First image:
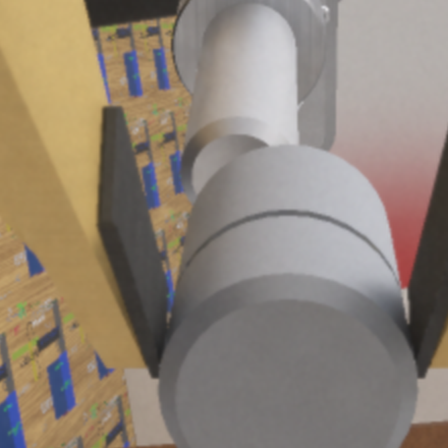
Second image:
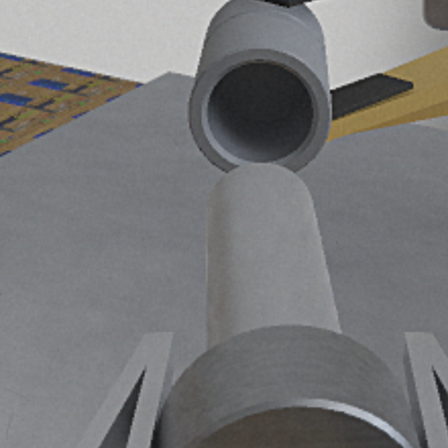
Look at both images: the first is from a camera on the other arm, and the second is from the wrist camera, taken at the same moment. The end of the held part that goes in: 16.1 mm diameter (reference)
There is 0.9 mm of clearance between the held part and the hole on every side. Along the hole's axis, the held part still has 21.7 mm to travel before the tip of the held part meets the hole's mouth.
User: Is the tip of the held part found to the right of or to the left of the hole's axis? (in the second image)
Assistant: right
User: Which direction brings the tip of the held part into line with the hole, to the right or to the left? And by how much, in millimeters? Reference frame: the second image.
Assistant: left, 0.8 mm
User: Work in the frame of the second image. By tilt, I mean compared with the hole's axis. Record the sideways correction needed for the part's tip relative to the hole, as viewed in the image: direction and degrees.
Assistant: Right, 4°
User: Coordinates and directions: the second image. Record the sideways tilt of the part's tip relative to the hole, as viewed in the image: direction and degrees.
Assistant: Left, 4°
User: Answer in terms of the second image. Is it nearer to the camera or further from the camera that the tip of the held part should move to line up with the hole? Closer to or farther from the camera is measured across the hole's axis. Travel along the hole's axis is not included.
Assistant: nearer
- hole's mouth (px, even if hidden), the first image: [288, 241]
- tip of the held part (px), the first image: [238, 177]
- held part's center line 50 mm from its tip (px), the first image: [248, 58]
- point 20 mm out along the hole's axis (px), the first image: [288, 184]
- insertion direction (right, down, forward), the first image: [0.00, 0.43, -0.90]
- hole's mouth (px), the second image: [260, 115]
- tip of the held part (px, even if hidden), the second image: [259, 207]
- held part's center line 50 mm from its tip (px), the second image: [281, 406]
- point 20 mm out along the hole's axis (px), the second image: [256, 162]
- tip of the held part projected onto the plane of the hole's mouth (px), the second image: [262, 151]
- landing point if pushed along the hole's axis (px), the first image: [232, 238]
